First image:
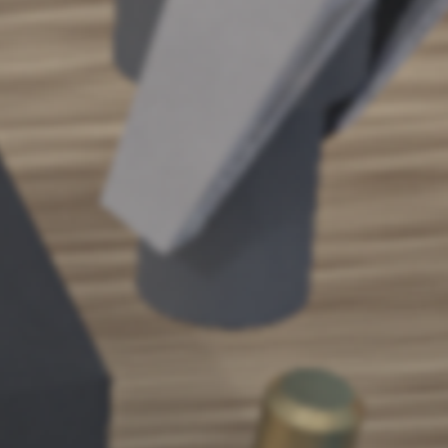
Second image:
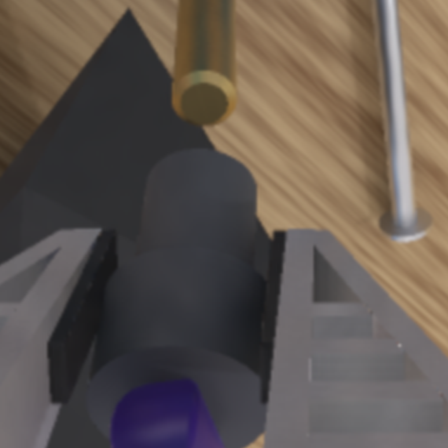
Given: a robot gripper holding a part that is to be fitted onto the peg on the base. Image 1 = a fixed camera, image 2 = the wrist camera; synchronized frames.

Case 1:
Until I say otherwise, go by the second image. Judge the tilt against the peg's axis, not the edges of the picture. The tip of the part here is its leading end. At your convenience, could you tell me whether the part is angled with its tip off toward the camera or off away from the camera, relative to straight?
Toward
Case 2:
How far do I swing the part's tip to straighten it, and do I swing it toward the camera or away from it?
9°, away from the camera
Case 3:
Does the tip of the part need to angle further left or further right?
Further left
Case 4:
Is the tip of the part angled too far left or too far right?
Too far right
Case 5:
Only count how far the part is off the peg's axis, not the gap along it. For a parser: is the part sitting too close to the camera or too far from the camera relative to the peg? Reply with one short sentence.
It is too far from the camera.
